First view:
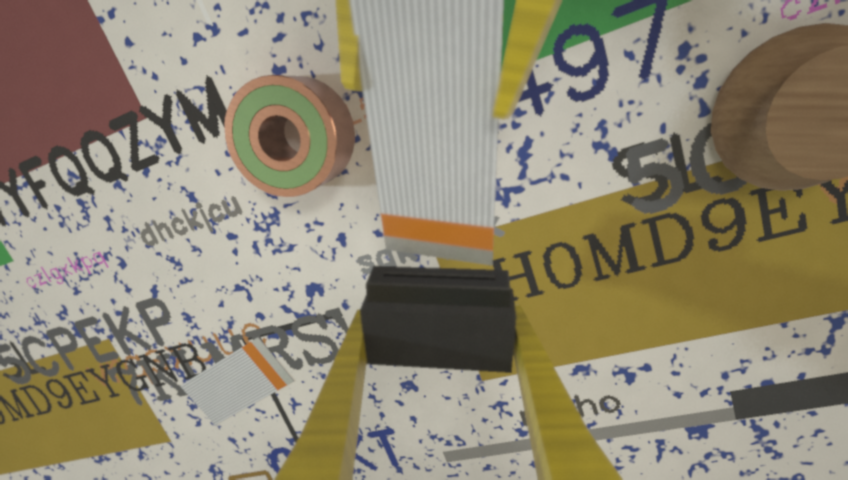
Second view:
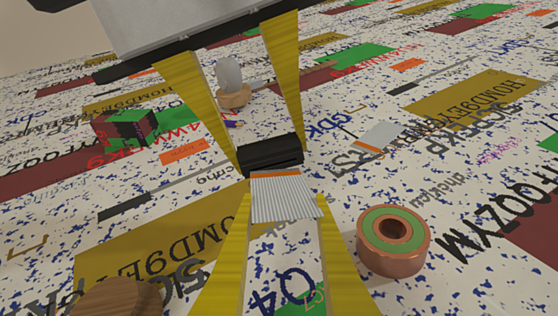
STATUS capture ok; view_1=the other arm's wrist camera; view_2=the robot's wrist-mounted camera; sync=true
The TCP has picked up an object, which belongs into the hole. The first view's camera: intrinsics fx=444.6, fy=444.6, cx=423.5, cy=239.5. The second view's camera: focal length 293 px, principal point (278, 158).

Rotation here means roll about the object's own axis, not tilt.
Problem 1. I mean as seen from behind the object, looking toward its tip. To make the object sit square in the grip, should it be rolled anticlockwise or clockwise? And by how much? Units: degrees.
clockwise, 2°
